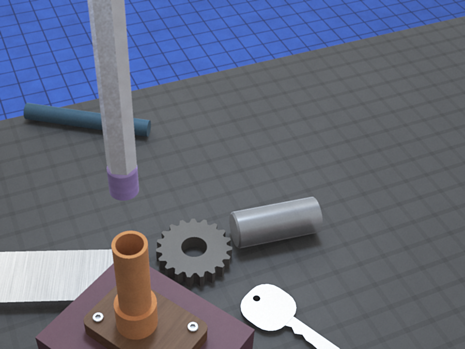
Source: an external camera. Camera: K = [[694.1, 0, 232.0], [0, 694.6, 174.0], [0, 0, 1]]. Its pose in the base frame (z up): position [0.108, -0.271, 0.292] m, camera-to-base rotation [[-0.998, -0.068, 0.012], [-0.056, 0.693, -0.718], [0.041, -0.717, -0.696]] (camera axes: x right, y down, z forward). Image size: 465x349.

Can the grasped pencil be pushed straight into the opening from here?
Yes. It's lined up and straight, so slide it straight in.
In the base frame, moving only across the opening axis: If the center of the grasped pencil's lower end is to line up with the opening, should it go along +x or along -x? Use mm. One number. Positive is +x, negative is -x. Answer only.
0
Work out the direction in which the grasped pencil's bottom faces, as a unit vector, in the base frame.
[0.00, 0.00, -1.00]
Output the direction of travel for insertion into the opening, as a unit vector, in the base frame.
[0.00, 0.00, -1.00]
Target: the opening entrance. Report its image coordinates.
(129, 244)
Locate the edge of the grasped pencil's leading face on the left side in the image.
(112, 193)
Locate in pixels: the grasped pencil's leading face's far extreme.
(123, 183)
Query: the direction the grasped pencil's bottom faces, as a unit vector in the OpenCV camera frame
[-0.04, 0.72, 0.69]
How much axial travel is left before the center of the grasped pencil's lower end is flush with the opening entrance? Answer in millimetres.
27 mm
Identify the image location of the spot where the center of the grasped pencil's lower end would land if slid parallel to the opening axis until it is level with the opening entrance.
(129, 244)
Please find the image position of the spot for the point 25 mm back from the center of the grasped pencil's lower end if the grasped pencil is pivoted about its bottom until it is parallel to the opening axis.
(119, 136)
